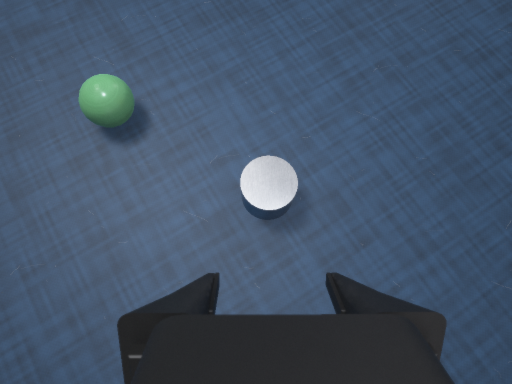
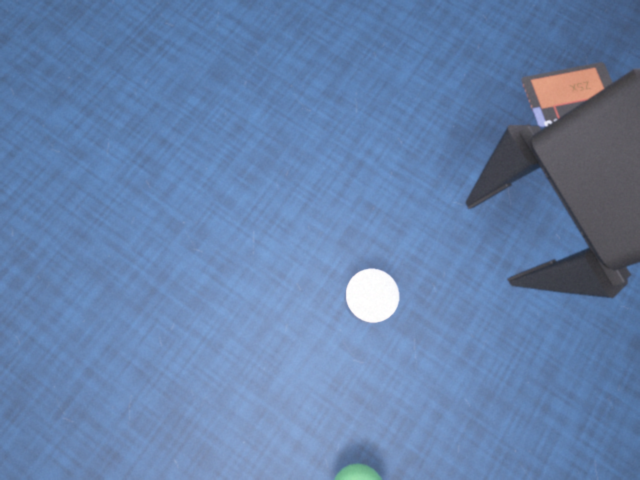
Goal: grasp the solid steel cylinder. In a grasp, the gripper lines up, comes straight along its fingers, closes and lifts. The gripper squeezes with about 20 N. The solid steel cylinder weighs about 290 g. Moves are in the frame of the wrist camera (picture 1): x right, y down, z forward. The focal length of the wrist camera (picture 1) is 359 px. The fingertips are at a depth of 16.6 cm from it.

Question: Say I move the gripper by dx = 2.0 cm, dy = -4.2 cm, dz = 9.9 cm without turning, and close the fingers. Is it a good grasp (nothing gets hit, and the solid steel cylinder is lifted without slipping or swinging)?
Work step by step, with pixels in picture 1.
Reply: Open fingertips: (260, 189) and (326, 189)
Their height above the table: 1.5 cm
Way in: a finger hits the solid steel cylinder at (260, 201).
Answer: No

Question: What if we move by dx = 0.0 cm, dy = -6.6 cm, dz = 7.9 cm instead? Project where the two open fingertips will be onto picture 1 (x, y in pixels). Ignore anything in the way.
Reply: (231, 153) and (303, 153)

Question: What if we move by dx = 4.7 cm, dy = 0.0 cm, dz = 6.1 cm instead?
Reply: (303, 255) and (380, 255)

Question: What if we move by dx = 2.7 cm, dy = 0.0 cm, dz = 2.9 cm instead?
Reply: (275, 265) and (365, 265)

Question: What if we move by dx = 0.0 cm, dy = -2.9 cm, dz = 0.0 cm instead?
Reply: (219, 215) and (325, 215)

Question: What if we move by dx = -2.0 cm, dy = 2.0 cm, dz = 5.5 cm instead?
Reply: (196, 288) and (275, 288)

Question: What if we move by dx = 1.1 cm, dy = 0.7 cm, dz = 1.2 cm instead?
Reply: (244, 286) and (343, 286)

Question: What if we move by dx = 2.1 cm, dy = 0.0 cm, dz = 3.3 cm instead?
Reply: (264, 264) and (352, 264)

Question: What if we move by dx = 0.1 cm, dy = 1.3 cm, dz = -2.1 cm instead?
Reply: (215, 323) and (337, 322)
